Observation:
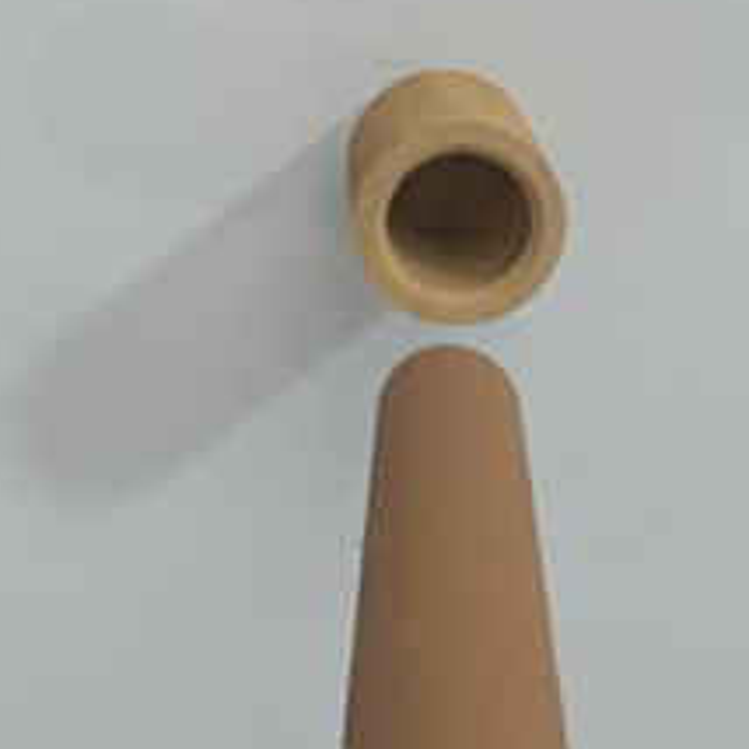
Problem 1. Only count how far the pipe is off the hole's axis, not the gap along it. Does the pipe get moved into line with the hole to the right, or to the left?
right

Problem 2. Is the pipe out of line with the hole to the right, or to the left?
left

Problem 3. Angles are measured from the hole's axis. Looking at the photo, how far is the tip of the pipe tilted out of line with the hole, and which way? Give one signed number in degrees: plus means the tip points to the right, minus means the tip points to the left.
3°

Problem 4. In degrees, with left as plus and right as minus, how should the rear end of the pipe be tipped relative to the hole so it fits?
-3°

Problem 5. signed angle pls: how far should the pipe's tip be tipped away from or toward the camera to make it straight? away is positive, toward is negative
-5°

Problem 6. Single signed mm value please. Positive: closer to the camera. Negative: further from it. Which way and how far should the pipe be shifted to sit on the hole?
3.5

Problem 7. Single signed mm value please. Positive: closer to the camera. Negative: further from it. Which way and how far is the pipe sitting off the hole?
-3.5

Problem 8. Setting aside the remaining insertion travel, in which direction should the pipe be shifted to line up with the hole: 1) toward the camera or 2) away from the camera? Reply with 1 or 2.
1
